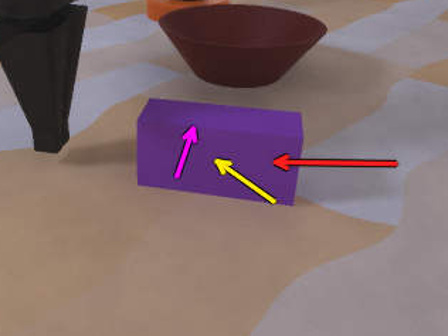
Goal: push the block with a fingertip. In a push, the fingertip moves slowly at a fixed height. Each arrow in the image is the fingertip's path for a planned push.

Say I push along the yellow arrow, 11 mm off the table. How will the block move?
It slides, and turns counterclockwise by about 15° (seen from above).
